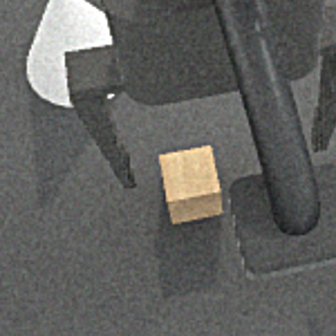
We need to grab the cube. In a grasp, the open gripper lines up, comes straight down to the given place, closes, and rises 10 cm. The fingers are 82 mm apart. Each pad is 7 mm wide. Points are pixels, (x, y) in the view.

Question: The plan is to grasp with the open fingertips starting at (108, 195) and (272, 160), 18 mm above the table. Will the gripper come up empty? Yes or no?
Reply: No
